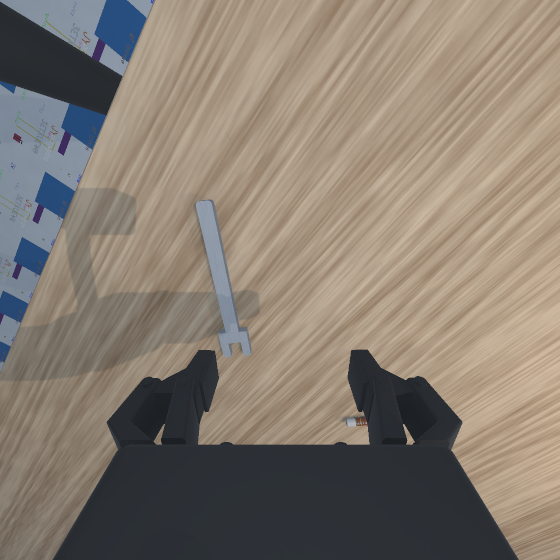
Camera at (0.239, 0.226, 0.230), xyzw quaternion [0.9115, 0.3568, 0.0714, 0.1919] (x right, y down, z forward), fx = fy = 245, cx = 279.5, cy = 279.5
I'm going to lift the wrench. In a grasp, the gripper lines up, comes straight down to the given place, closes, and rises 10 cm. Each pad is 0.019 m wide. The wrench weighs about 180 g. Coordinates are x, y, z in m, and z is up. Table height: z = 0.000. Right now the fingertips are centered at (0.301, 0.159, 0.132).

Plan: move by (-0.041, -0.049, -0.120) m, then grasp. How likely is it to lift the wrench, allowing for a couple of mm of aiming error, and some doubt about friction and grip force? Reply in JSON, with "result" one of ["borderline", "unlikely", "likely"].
{"result": "unlikely"}

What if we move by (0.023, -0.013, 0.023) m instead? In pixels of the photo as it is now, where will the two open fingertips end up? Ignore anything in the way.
(229, 440) and (372, 440)

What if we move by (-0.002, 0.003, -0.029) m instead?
(228, 326) and (338, 326)

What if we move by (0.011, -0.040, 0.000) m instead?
(191, 413) and (309, 413)

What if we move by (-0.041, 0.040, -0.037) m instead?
(218, 238) and (339, 237)
